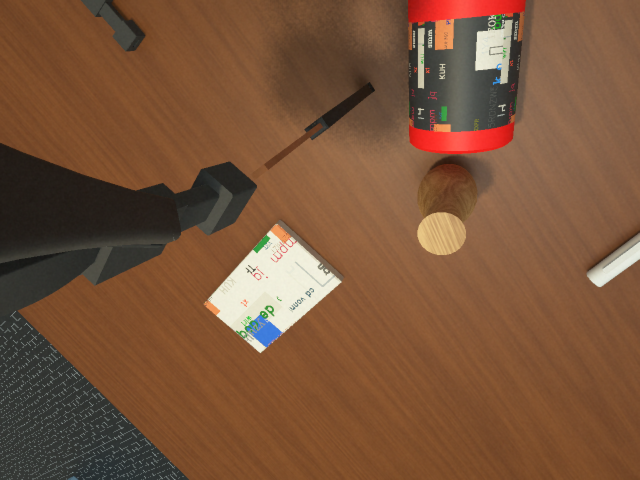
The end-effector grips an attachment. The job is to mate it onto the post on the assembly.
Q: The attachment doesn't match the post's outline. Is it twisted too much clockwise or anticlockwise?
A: anticlockwise
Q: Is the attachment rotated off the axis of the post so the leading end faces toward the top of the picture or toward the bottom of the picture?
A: down
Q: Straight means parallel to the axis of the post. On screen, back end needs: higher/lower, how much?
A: Lower, 7°
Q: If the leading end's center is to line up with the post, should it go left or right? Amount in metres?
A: 0.0000 m
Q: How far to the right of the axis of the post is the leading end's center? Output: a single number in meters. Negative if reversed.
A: 0.0000
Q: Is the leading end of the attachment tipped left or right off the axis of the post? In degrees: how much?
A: right, 6 degrees
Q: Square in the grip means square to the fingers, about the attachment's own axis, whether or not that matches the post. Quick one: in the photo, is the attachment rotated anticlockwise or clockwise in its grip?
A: It's rotated anticlockwise in its grip.
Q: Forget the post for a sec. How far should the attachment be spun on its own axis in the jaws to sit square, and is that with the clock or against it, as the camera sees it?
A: 31 degrees with the clock
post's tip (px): (259, 172)
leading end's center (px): (231, 192)
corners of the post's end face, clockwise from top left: (250, 174), (263, 164), (268, 170), (254, 180)
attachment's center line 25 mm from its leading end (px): (173, 215)
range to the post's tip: 15.0 cm
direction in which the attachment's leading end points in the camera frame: [0.37, -0.33, 0.87]
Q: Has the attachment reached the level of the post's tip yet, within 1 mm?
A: no
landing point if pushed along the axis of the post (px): (259, 172)
